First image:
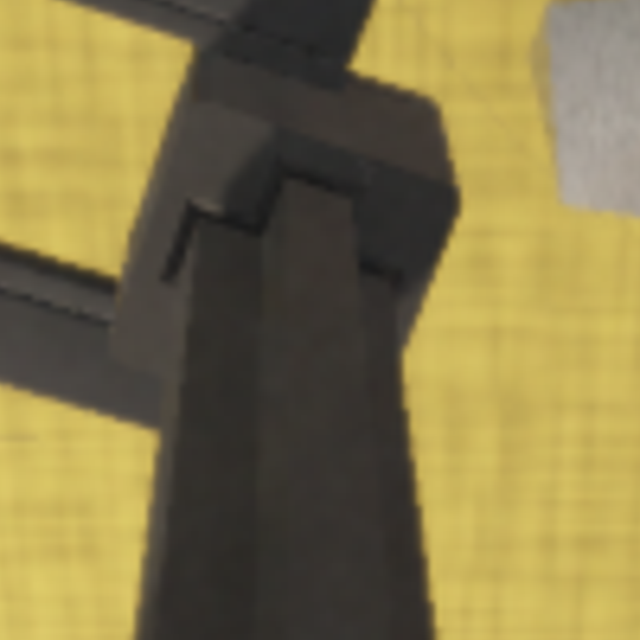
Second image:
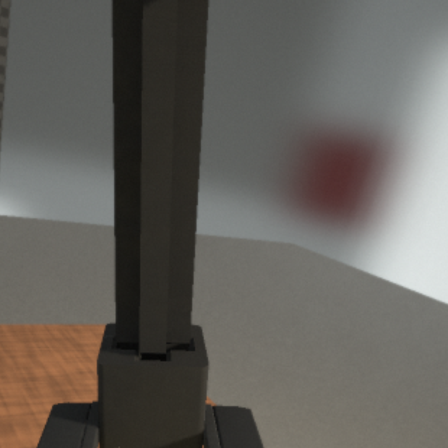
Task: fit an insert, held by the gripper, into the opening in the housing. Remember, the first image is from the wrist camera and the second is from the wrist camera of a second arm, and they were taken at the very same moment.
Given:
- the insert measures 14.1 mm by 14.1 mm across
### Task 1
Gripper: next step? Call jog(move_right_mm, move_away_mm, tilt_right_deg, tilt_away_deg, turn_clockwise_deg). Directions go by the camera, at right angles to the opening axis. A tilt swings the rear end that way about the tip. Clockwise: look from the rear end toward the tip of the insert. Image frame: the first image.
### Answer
jog(-0.1, 0.1, 0, 0, 0)
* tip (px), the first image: x=284, y=278
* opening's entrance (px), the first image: x=282, y=275
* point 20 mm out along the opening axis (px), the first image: x=282, y=382
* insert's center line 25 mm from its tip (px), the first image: x=284, y=418
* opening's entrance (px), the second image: x=153, y=342
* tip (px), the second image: x=152, y=339
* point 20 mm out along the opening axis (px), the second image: x=155, y=240
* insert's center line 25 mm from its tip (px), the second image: x=155, y=206
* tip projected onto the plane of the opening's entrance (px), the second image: x=152, y=342
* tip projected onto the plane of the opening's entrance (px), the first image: x=284, y=274
